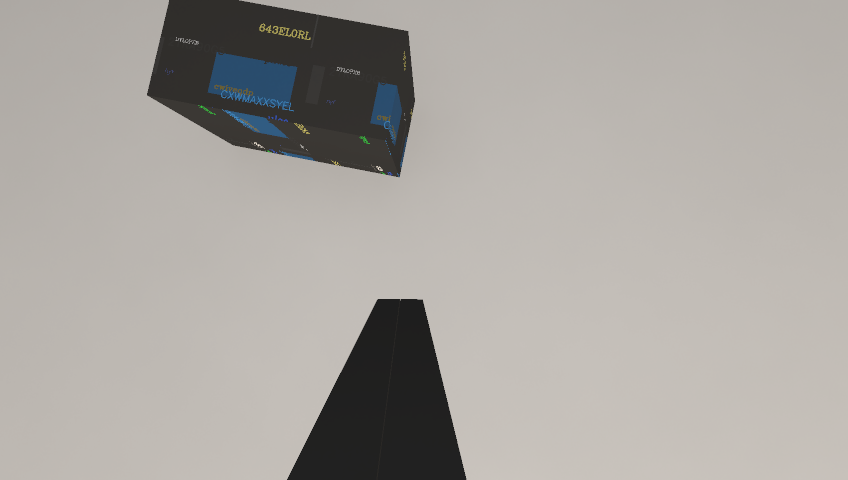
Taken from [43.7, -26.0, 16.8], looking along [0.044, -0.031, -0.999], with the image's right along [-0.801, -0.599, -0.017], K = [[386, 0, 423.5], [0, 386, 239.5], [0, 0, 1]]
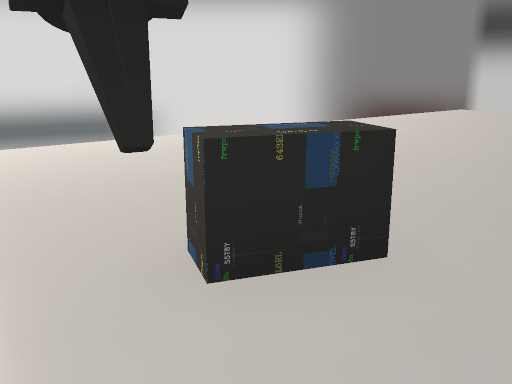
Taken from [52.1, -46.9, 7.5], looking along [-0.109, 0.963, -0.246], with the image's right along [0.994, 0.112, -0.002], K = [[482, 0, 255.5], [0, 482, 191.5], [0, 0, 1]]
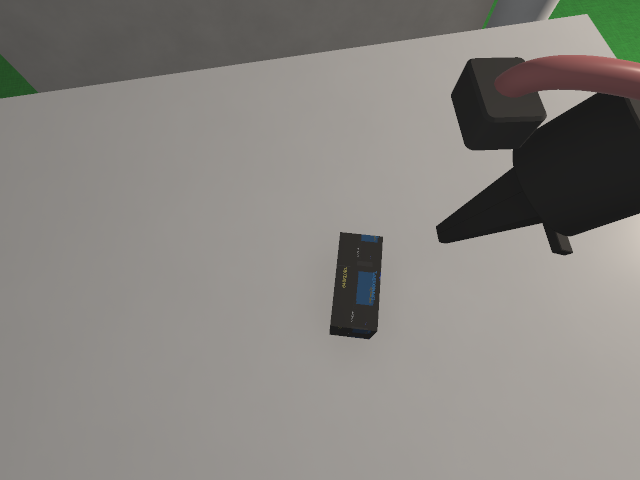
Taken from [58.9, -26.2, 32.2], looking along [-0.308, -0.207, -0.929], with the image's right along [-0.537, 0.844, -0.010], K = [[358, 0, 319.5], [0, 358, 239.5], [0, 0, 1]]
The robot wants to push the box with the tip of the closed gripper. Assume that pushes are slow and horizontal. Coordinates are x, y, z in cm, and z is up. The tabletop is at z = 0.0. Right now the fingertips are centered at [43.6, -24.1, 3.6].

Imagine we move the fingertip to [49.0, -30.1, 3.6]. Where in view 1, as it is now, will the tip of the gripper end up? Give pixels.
[380, 74]

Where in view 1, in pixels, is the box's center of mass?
[304, 98]

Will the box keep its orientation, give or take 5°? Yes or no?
No
